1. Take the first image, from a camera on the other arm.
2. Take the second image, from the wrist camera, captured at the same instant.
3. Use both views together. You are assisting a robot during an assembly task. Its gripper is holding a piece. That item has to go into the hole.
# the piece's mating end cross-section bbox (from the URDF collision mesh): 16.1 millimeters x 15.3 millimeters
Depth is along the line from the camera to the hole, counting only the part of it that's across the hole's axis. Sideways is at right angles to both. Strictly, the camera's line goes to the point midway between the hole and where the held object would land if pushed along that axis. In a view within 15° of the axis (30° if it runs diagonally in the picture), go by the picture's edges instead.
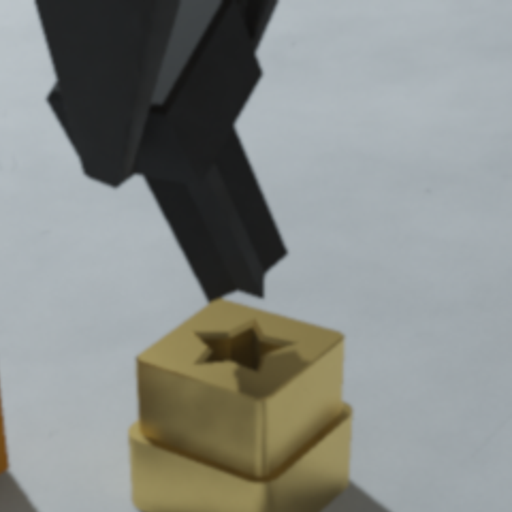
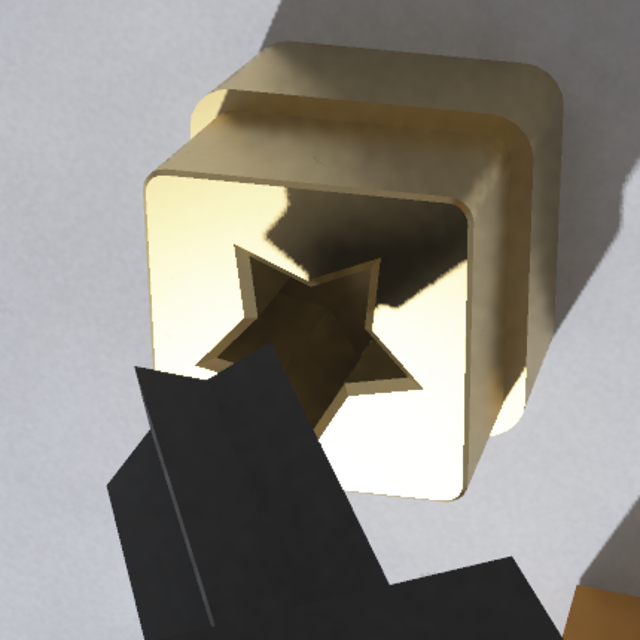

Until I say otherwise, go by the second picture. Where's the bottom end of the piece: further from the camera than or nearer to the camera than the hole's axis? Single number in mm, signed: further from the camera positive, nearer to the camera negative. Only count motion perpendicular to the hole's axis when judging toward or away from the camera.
3
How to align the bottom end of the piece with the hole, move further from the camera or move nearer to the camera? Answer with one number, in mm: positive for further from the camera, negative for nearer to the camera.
-3
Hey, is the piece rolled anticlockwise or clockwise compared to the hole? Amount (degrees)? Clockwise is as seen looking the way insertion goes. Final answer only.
anticlockwise, 3.6 deg
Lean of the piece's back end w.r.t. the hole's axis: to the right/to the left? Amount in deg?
right, 24.0 deg
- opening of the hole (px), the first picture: [239, 345]
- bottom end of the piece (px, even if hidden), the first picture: [242, 271]
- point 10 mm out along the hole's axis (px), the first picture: [239, 297]
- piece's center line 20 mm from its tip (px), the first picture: [210, 203]
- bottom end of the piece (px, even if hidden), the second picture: [211, 429]
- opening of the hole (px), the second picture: [308, 343]
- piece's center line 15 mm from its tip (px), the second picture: [247, 527]
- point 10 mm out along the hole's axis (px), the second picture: [269, 398]
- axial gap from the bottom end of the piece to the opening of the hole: 13 mm
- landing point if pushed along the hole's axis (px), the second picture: [265, 356]
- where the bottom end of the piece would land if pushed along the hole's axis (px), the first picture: [242, 334]
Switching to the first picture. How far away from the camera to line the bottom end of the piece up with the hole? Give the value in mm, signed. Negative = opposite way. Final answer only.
-4
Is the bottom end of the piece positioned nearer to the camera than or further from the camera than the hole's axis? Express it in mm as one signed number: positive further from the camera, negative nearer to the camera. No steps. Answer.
4
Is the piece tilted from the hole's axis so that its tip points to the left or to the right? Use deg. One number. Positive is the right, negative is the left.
15.3
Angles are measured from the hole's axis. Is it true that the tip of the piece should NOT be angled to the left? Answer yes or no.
no
